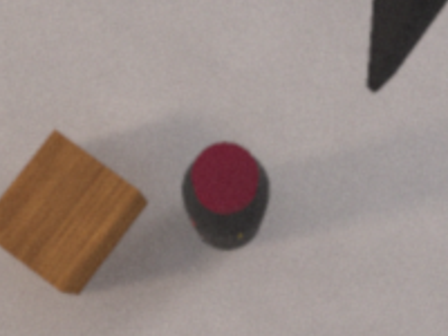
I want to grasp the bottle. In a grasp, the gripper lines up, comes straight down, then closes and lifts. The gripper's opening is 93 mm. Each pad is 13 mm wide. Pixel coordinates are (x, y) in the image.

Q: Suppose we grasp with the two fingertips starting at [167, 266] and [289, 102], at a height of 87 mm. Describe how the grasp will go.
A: It's held firmly, and lifts cleanly.
